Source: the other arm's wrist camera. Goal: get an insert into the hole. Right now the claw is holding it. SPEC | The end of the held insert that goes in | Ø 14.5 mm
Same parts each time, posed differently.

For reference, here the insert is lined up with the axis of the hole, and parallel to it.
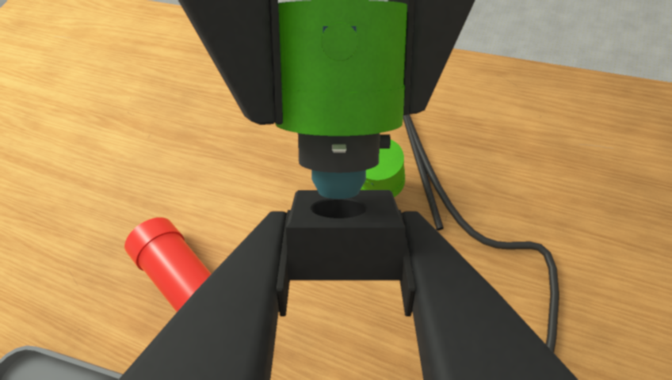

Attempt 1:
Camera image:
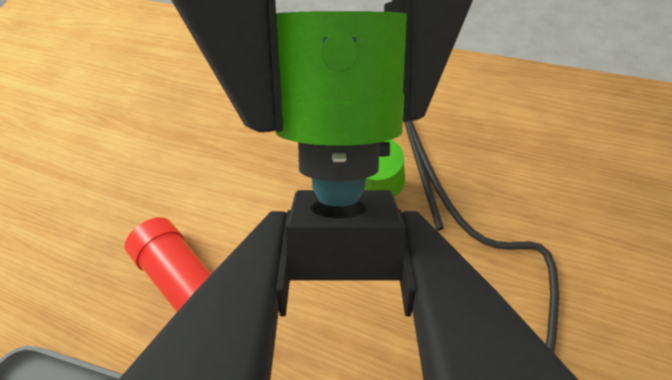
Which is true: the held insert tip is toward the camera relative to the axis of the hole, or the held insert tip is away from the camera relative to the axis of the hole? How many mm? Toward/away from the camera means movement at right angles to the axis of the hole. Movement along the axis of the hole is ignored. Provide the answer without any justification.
0.0 mm

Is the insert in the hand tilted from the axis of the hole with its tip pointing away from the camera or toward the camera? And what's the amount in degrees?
0°

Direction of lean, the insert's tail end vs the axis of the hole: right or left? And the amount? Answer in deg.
0°

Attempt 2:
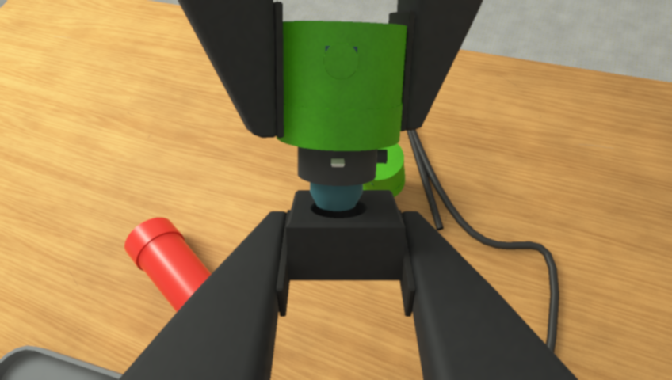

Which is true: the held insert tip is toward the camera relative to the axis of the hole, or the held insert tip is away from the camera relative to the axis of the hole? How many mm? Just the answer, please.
1.8 mm away

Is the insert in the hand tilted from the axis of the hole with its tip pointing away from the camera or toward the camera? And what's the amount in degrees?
1° toward

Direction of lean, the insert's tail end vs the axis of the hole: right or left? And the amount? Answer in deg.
2° right
